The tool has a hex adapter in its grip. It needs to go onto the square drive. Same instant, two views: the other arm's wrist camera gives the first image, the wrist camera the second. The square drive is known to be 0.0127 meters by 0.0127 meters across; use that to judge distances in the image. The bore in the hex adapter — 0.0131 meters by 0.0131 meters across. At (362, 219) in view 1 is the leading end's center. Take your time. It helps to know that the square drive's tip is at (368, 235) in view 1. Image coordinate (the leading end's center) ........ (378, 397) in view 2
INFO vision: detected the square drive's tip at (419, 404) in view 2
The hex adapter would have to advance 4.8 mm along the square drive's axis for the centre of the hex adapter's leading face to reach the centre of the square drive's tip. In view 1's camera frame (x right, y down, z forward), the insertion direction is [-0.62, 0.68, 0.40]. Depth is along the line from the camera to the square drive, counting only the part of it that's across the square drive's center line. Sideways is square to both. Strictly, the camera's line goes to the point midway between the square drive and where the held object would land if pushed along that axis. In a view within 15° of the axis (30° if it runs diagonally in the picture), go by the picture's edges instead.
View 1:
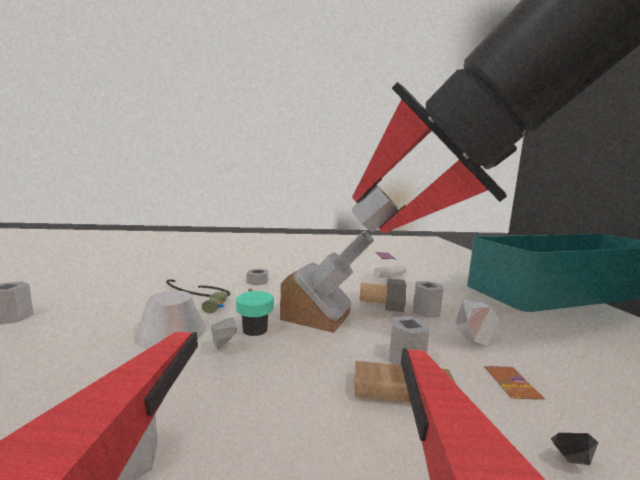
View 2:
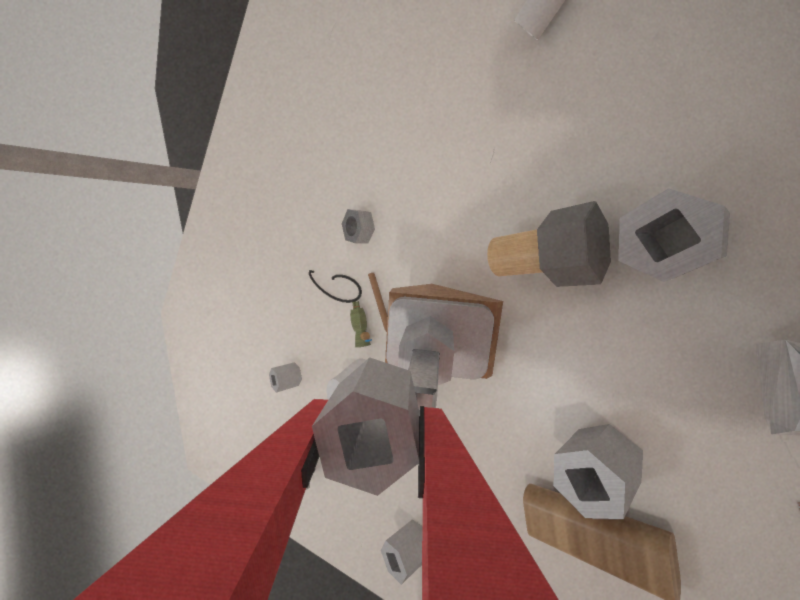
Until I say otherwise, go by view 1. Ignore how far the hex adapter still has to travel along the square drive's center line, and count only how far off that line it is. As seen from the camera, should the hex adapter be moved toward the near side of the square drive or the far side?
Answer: near

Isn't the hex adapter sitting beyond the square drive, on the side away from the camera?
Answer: Yes

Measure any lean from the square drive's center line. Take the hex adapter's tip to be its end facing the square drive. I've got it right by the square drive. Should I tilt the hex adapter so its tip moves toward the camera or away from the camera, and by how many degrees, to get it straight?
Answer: Tip away from the camera, 6°

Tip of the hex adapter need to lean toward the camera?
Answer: No

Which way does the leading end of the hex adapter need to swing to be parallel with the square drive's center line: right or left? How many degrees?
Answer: right, 5°

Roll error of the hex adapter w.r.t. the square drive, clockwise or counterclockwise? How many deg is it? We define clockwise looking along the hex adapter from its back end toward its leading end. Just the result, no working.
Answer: counterclockwise, 16°

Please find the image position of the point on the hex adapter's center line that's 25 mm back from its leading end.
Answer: (383, 200)

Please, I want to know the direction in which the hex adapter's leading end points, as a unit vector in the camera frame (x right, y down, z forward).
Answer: [-0.70, 0.64, 0.31]

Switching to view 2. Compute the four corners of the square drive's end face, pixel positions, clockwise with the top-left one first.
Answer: (405, 390), (434, 393), (432, 419), (404, 415)

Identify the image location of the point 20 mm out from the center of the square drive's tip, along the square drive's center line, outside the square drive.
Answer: (414, 439)

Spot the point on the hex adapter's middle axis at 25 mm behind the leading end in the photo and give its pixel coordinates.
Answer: (368, 435)

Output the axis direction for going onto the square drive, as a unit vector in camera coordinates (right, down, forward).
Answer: [0.14, -0.23, 0.96]

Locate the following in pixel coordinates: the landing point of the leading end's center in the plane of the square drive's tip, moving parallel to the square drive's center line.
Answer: (381, 390)

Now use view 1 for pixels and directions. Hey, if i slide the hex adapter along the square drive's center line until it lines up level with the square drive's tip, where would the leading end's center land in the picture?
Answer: (358, 223)

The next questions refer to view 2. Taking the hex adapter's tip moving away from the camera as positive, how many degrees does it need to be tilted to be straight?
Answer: -7°

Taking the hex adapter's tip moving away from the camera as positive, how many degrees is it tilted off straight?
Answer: 7°

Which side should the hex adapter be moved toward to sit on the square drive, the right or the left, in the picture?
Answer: right

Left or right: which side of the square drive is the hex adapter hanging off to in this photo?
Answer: left
